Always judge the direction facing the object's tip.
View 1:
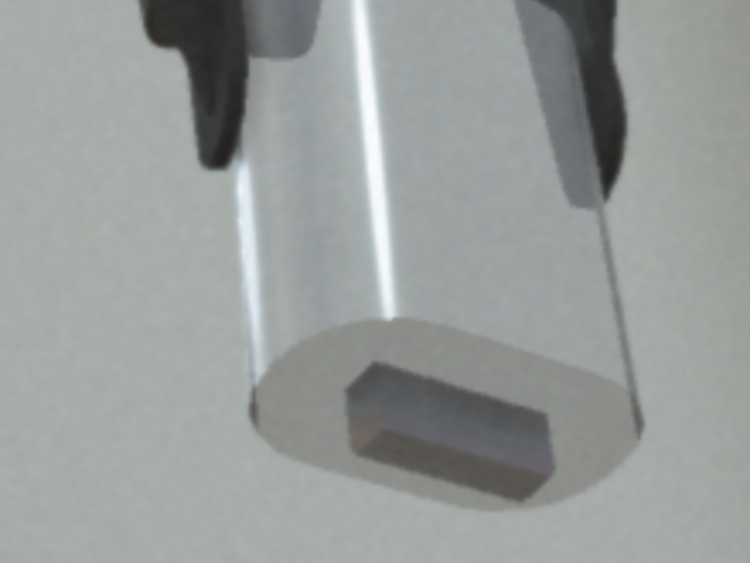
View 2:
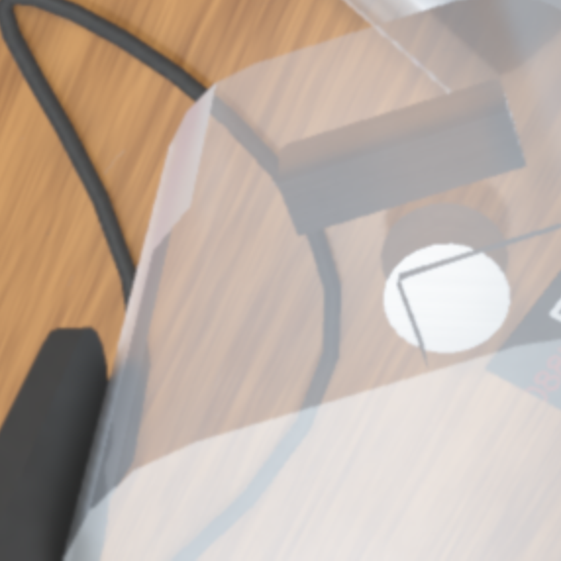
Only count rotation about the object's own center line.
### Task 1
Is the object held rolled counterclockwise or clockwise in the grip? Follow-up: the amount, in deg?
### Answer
clockwise, 16.5°
